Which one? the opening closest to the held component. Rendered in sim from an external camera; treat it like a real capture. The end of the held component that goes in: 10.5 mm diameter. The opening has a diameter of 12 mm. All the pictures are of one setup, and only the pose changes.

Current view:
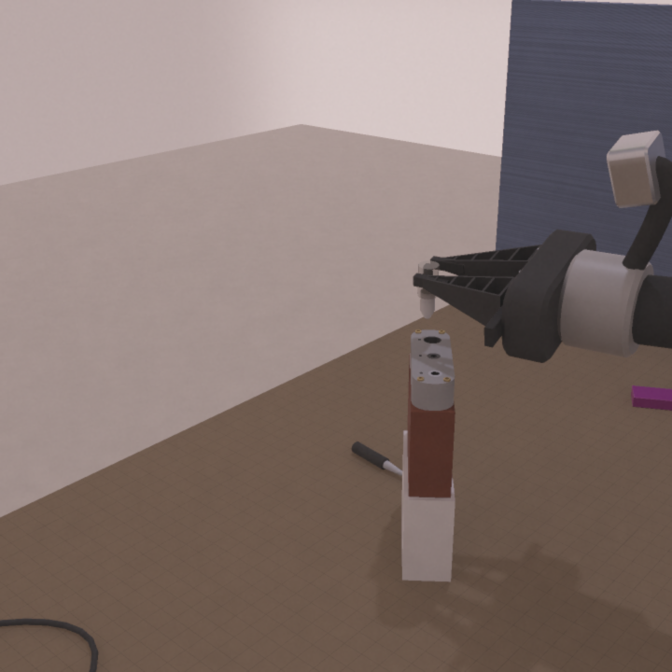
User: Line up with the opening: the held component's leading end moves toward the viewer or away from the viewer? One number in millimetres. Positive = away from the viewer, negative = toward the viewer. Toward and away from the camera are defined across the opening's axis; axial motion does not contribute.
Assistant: -3.1
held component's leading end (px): [427, 317]
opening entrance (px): [432, 339]
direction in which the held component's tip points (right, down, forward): [0.02, 0.88, 0.47]

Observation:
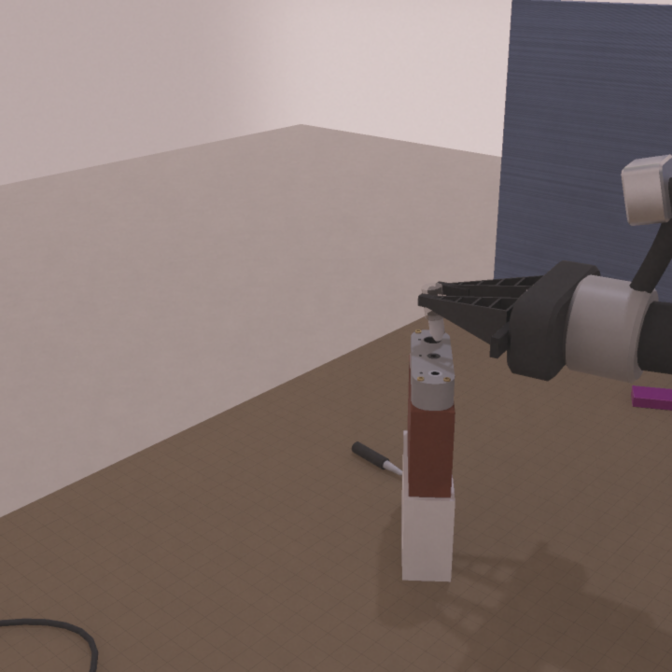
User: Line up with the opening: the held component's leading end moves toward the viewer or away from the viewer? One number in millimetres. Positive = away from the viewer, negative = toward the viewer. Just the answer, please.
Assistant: 5.0
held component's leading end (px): [438, 339]
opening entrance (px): [432, 339]
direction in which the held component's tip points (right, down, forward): [0.16, 0.91, 0.37]

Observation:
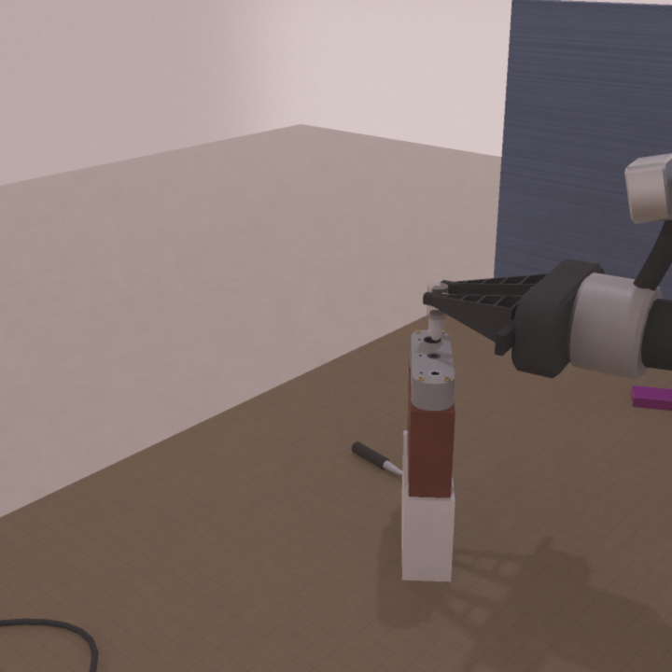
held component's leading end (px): [435, 339]
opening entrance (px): [432, 339]
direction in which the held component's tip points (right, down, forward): [0.01, 0.92, 0.40]

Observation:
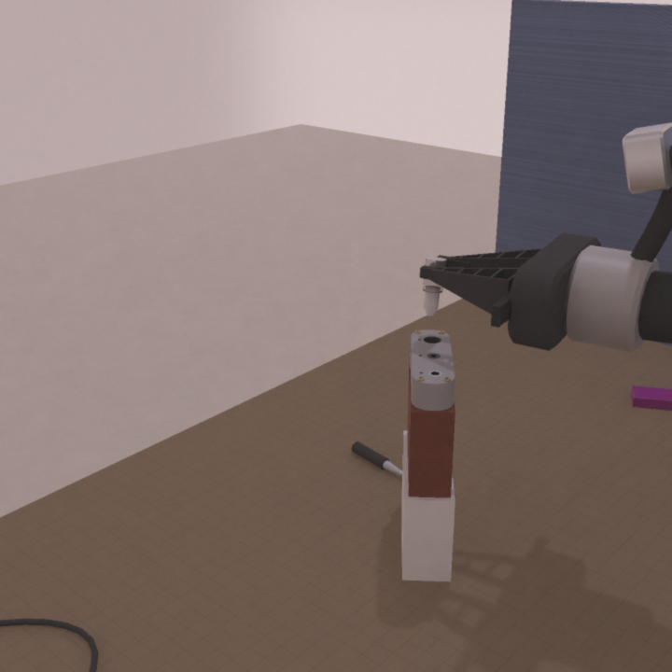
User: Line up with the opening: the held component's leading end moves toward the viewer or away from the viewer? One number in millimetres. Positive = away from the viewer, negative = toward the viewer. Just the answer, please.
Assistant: 0.0
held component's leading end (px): [430, 315]
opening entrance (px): [432, 339]
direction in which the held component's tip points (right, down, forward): [-0.08, 0.97, 0.25]

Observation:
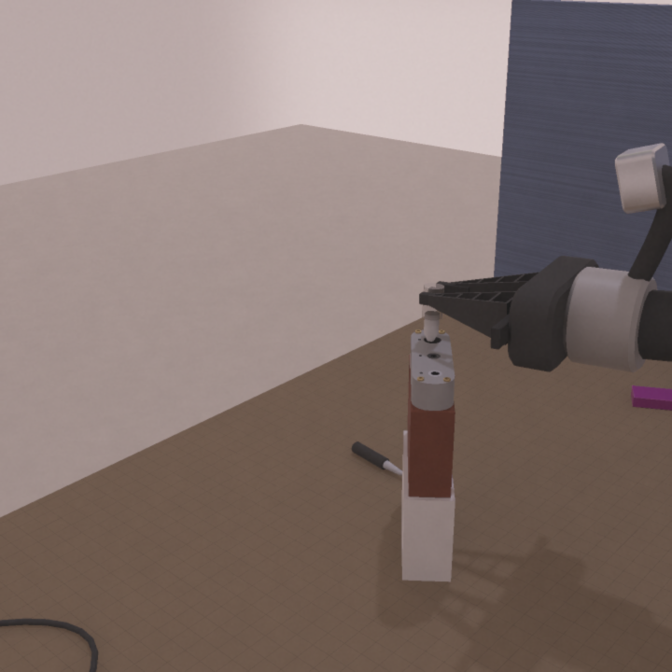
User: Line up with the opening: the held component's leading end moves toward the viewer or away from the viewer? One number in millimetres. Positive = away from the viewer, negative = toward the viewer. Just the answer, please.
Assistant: 1.3
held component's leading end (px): [430, 340]
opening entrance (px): [432, 339]
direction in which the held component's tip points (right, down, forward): [-0.03, 0.94, 0.35]

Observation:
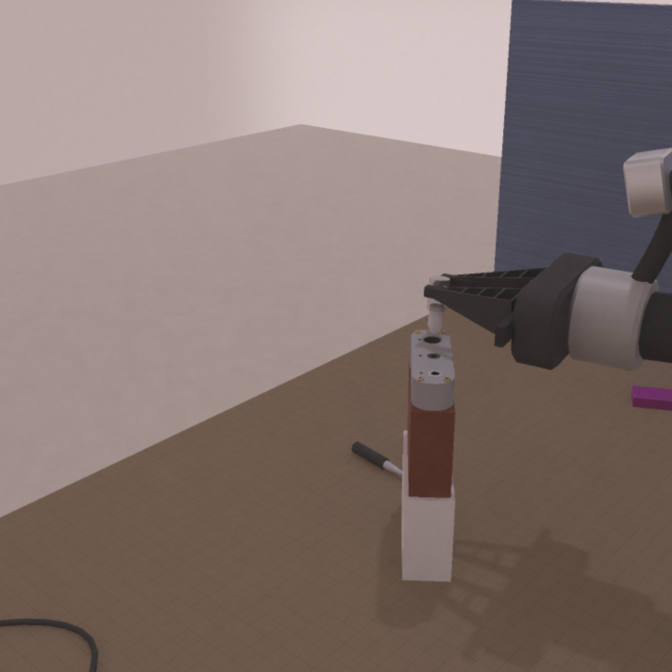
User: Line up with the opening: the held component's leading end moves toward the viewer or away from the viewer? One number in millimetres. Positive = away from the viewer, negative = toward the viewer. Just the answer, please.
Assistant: -7.2
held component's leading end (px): [434, 332]
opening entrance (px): [432, 339]
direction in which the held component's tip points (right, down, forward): [-0.06, 0.95, 0.29]

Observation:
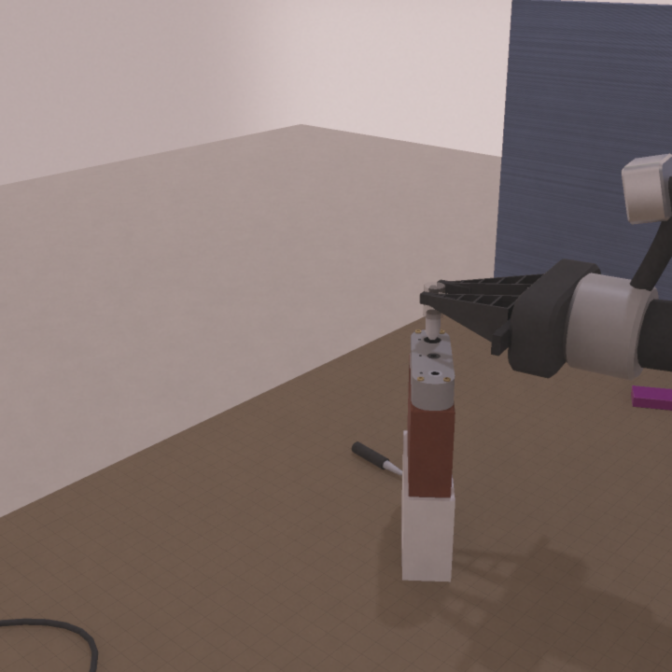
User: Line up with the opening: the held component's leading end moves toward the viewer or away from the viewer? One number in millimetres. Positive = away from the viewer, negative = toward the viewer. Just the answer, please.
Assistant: 0.0
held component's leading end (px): [432, 338]
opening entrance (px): [432, 339]
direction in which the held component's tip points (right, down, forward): [0.01, 0.92, 0.40]

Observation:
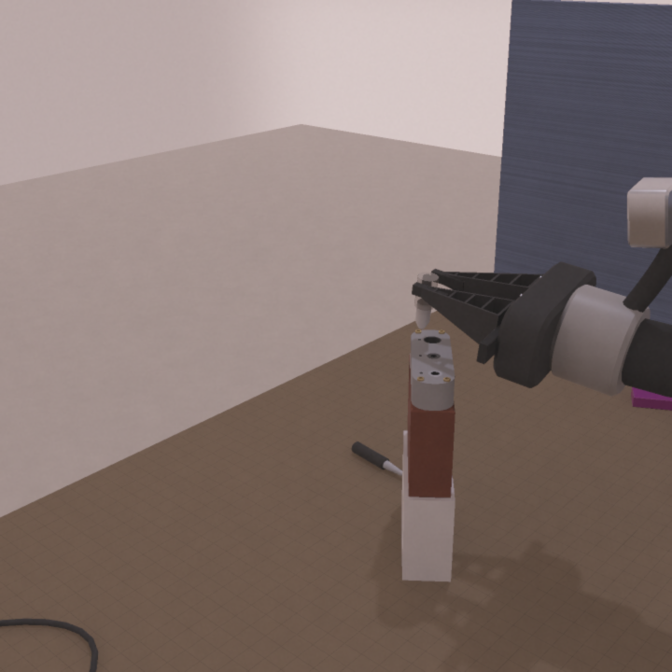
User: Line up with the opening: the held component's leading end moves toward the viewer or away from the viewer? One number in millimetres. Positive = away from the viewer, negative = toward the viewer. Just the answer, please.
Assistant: -0.8
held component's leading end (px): [421, 327]
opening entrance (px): [432, 339]
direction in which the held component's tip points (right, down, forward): [-0.07, 0.86, 0.50]
